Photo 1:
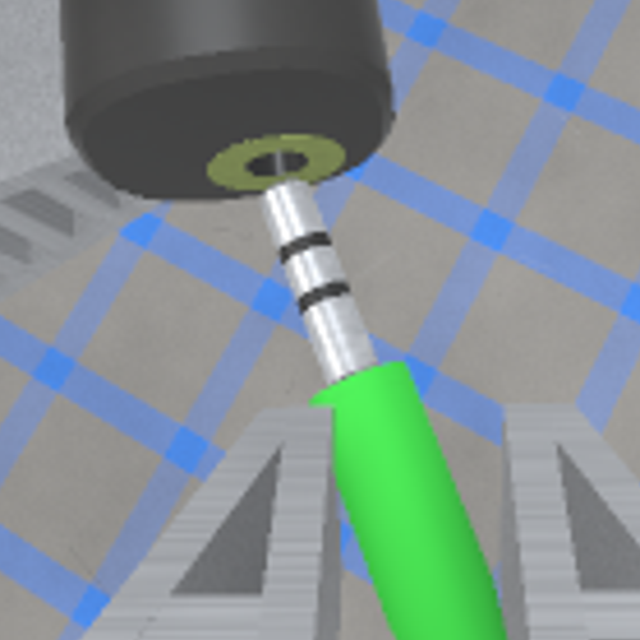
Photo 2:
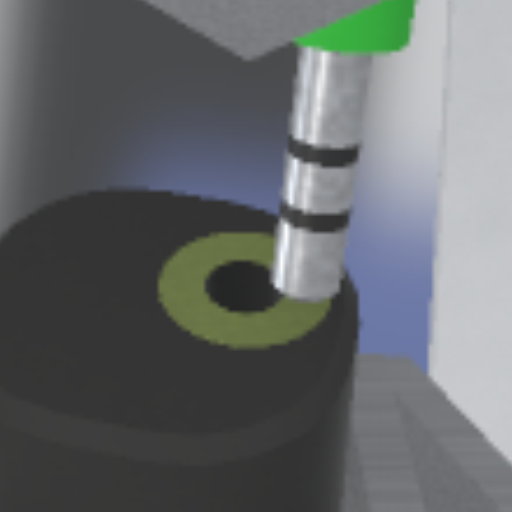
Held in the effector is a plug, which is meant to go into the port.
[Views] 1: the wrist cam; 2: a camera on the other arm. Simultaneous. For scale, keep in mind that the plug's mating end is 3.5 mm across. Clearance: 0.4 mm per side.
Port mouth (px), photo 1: (276, 163)
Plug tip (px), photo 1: (281, 187)
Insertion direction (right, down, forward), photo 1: [-0.15, -0.89, 0.43]
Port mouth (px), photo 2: (244, 286)
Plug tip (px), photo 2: (304, 291)
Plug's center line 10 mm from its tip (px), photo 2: (328, 109)
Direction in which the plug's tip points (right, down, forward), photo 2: [-0.08, 0.95, 0.30]
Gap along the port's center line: 0.4 mm
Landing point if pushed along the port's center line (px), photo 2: (303, 297)
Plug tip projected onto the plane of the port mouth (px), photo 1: (280, 181)
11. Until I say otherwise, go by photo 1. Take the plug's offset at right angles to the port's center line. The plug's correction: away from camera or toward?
Toward the camera.
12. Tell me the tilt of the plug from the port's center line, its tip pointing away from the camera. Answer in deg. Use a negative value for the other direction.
-1
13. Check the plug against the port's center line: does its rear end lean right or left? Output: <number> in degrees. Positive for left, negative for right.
-13
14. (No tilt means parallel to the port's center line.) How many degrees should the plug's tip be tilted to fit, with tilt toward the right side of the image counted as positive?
13°
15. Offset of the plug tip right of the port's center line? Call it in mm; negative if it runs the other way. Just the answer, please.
+0.1
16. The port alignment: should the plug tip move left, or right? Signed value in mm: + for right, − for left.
-0.1
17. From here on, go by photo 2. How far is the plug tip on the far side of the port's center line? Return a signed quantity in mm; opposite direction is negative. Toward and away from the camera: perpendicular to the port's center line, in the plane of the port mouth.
-0.5
